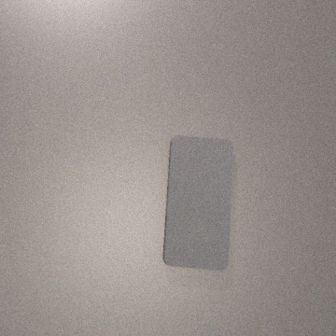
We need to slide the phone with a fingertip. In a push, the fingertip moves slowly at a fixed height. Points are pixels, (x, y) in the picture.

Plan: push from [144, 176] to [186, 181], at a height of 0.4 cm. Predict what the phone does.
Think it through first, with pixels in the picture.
In the picture, it goes mostly right.
The center of mass is at [198, 201].
The push's line passes above the center of mass.
Pushing right, above the center of mass, turns it clockwise.
Answer: It slides, and turns clockwise by about 20° (seen from above).
